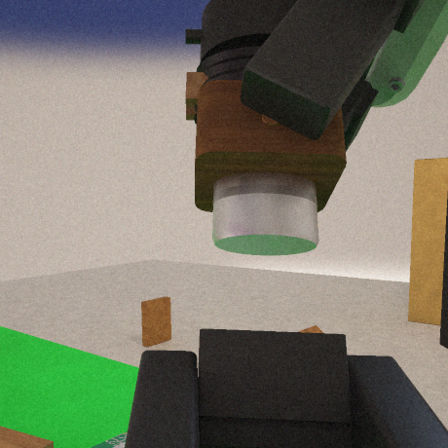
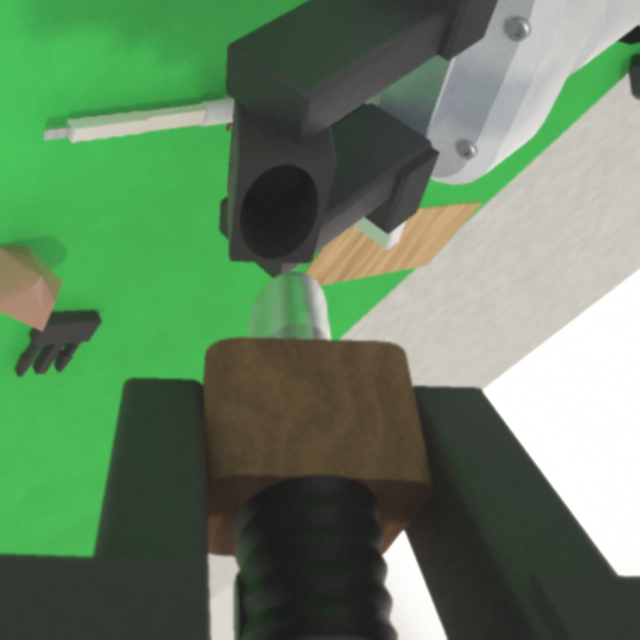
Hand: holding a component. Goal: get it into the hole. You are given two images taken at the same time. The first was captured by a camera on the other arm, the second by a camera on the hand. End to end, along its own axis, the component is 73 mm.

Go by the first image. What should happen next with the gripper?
It's lined up and straight, so guide it straight in.
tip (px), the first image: [265, 245]
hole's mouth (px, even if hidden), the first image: [267, 340]
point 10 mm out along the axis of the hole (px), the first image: [266, 297]
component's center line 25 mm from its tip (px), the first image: [263, 156]
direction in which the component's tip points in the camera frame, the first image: [-0.05, 0.93, -0.37]
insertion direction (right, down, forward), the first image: [-0.05, 0.93, -0.37]
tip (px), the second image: [286, 313]
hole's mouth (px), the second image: [278, 215]
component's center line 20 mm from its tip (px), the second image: [295, 418]
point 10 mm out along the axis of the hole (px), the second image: [281, 255]
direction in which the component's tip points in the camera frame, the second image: [0.03, -0.78, 0.62]
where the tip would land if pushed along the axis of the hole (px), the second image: [278, 215]
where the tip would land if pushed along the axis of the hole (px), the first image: [267, 340]
